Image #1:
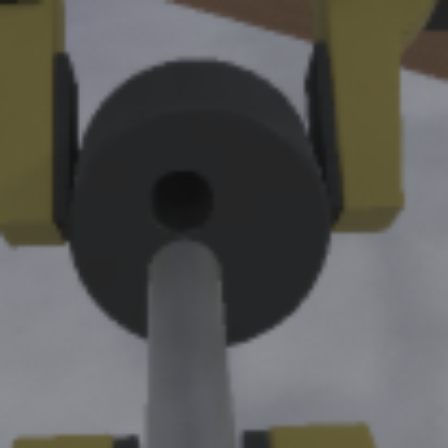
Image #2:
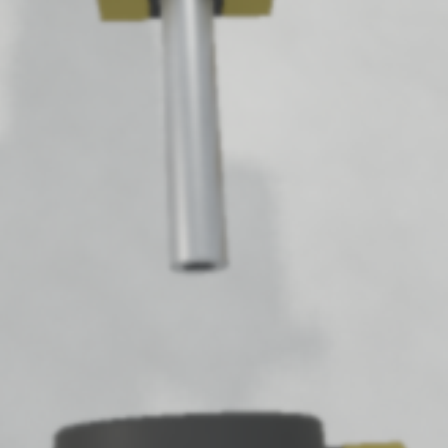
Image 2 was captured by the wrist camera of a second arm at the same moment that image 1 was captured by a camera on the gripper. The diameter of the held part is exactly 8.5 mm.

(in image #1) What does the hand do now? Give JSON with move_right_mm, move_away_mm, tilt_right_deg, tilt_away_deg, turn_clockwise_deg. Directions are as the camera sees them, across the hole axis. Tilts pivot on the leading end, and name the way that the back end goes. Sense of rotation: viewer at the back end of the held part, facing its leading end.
{"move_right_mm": 0.0, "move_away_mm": 0.0, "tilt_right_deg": 0, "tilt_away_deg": 0, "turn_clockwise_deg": 0}
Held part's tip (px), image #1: (184, 273)
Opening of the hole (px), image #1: (181, 202)
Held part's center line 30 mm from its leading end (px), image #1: (190, 417)
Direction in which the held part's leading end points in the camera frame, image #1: [-0.02, -0.20, 0.98]
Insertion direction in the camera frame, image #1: [-0.02, -0.20, 0.98]
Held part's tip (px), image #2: (199, 266)
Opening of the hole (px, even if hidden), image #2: (206, 421)
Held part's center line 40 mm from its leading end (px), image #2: (187, 24)
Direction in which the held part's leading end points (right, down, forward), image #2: [0.05, 0.91, -0.41]
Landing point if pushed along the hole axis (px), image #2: (206, 421)
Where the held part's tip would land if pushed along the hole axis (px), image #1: (181, 202)

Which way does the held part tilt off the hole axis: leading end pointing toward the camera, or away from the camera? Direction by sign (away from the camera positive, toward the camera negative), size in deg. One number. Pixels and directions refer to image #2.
0
